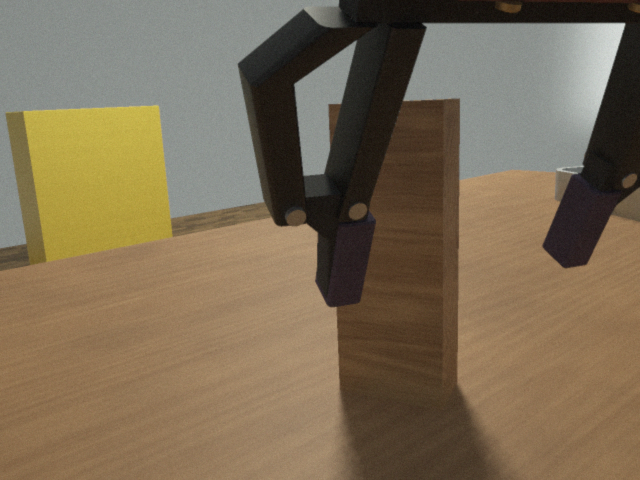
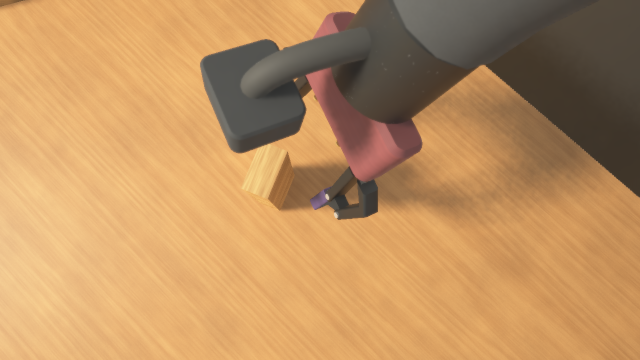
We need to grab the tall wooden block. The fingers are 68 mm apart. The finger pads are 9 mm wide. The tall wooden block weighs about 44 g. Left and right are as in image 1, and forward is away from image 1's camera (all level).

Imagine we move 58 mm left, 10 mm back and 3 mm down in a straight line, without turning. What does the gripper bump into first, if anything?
The tall wooden block
